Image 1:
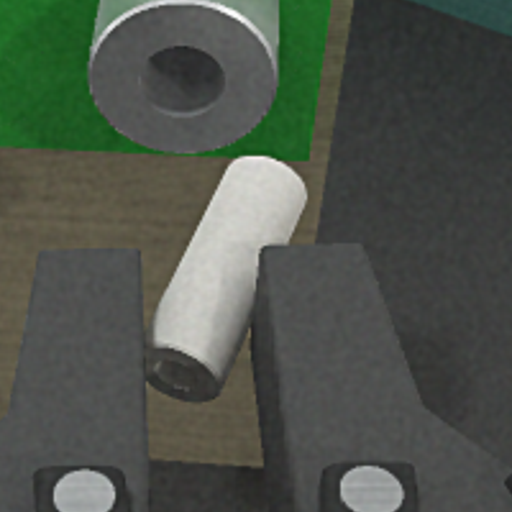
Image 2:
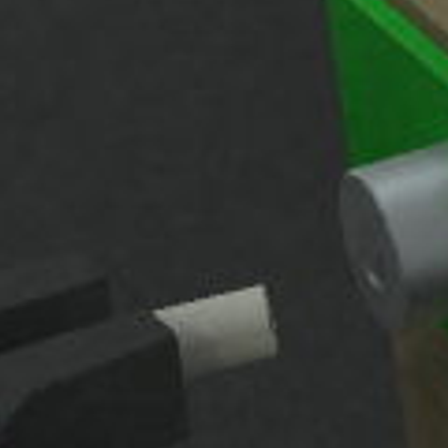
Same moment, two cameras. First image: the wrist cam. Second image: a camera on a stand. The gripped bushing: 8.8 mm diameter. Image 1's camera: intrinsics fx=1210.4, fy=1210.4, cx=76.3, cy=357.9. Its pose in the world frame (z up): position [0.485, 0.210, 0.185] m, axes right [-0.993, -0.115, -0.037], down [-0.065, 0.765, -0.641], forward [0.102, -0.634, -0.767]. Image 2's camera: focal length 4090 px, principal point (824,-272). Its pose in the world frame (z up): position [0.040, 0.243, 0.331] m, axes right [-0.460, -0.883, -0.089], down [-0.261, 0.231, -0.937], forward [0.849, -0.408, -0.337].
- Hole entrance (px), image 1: (181,82)
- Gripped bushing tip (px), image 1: (265,187)
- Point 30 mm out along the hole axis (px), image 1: (163,273)
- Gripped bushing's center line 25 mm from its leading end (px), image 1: (176,374)
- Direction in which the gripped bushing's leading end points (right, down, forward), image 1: [0.41, -0.76, 0.50]
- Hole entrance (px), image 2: (370,252)
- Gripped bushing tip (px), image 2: (270,319)
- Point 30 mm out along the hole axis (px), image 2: (145,321)
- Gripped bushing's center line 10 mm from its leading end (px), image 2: (190,339)
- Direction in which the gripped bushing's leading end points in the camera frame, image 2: [0.97, -0.23, 0.10]
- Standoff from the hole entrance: 17.0 mm
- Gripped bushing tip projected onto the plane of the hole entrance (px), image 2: (398,280)
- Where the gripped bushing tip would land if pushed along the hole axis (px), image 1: (268,85)

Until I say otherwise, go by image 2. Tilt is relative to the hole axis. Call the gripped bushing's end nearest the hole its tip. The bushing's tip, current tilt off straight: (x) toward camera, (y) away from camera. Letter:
x

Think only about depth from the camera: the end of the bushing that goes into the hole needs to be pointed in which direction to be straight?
Away from the camera

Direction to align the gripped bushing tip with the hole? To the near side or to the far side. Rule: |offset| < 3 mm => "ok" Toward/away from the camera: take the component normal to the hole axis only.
Far side

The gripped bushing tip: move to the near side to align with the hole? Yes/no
No
